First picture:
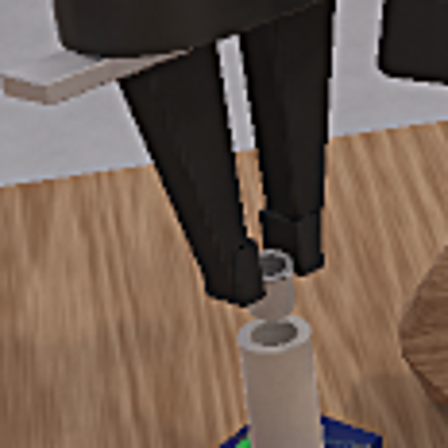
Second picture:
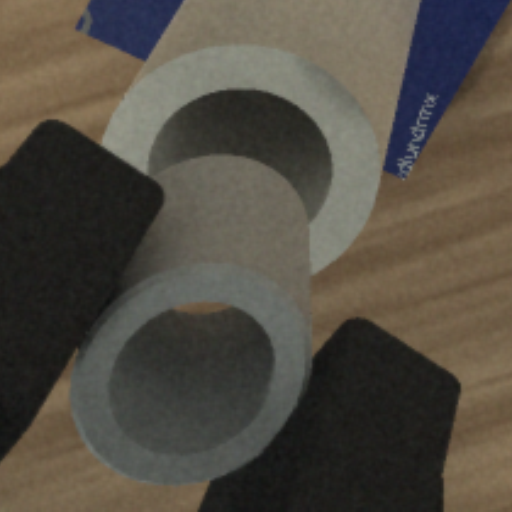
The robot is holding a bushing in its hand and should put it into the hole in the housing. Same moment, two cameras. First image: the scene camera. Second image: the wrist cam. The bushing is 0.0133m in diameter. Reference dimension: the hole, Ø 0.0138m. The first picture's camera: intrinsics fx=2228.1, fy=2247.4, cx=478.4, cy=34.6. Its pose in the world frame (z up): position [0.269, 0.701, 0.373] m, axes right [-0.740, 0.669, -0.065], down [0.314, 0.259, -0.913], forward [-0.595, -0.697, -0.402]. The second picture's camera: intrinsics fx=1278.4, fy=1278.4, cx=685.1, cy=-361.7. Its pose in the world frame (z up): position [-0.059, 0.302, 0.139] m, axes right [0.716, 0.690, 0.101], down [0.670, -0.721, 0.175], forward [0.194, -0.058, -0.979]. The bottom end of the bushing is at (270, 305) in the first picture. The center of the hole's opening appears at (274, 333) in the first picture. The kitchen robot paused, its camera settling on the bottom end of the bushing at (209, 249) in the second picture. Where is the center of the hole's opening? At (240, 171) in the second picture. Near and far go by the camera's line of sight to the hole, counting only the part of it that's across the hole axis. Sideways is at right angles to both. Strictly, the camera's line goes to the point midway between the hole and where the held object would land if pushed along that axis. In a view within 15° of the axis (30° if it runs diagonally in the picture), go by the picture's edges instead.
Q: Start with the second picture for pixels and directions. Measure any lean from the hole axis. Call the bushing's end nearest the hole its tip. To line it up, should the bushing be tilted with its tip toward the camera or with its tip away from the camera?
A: Tilt it 10.7° with its tip toward the camera.
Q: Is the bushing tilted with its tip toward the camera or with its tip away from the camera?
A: It's tilted 10.7° with its tip away from the camera.
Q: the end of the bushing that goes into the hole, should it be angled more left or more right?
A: right
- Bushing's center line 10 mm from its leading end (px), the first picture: (270, 278)
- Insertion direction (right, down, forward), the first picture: [0.06, 0.91, 0.40]
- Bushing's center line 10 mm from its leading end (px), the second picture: (199, 330)
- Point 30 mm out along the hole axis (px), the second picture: (106, 497)
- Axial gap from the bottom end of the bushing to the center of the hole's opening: 9.3 mm
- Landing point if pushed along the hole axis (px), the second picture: (241, 171)
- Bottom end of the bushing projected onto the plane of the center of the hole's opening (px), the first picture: (274, 333)
